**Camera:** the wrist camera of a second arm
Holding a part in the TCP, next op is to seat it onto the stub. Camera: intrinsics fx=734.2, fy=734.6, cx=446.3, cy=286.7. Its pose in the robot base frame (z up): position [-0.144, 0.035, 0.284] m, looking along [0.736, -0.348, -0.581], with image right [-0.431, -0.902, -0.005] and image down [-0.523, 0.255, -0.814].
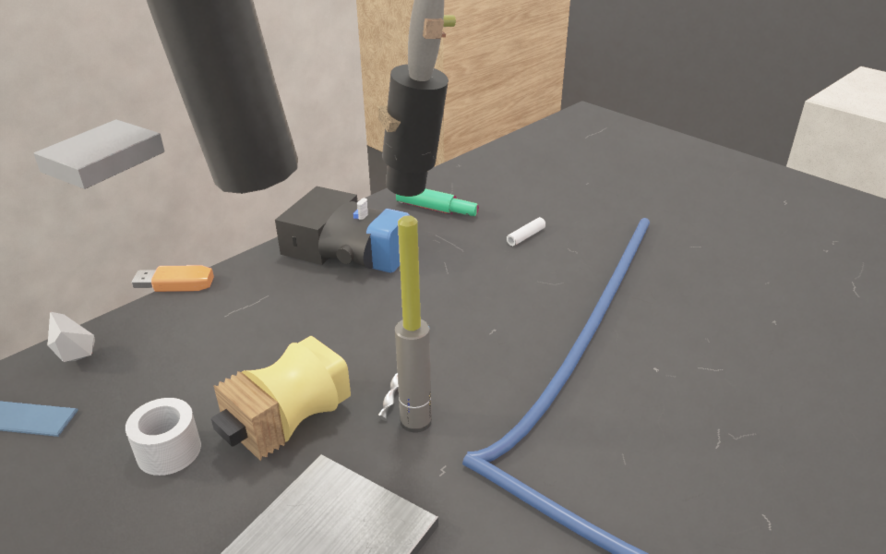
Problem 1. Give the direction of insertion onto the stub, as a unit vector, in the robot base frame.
[0.00, 0.00, -1.00]
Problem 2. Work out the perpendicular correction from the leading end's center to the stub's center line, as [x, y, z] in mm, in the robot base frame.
[-0.1, -0.2, 0.0]
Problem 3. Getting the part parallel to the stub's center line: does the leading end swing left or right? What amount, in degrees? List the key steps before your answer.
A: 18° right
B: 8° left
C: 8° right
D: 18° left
Leading end at (405, 185)
50 mm back along its center line: (422, 53)
If it were straight, that would be at (399, 47)
The difference has a component of 22.7 px right
At about 3.11 px/mm, that's 22.7 / 3.11 = 7.3 mm
Its upper end leans asin(7.3 / 50) = 8° that way, so its leading end points left
=> C
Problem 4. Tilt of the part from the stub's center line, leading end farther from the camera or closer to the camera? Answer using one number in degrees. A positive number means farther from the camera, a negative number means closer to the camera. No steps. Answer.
5
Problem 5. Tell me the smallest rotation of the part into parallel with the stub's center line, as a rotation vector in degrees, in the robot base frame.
[-6, 8, 0]
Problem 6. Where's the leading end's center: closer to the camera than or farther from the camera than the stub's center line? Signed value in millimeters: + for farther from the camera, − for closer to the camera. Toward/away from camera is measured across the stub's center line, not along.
0.0
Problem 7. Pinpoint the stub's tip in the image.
(407, 218)
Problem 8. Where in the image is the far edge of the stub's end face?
(407, 215)
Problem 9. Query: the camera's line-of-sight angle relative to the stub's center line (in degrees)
60°
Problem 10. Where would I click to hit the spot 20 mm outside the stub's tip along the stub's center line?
(405, 170)
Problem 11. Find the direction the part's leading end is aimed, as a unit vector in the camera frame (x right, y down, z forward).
[-0.15, 0.76, 0.63]
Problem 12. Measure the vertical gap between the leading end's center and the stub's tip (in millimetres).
13.7 mm
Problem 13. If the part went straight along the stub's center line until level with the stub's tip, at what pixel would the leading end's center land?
(406, 218)
